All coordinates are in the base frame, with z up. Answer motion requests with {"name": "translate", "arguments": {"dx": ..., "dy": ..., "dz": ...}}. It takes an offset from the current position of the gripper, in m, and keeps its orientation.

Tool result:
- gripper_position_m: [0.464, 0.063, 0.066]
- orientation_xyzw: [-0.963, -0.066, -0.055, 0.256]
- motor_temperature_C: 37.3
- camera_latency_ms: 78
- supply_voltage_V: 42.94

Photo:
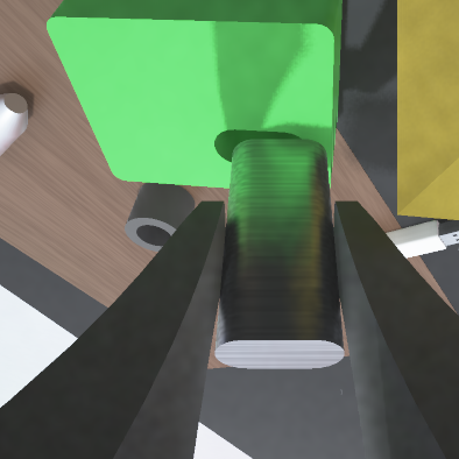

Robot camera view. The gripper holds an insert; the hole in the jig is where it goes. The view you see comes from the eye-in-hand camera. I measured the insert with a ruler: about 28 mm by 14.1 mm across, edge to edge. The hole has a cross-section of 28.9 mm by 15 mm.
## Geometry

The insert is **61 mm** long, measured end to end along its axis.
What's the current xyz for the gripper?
[0.464, 0.063, 0.066]
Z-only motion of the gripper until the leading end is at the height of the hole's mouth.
{"name": "translate", "arguments": {"dx": 0.000, "dy": 0.000, "dz": -0.002}}
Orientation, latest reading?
[-0.963, -0.066, -0.055, 0.256]
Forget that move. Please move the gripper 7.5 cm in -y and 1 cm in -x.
{"name": "translate", "arguments": {"dx": -0.010, "dy": -0.075, "dz": 0.000}}
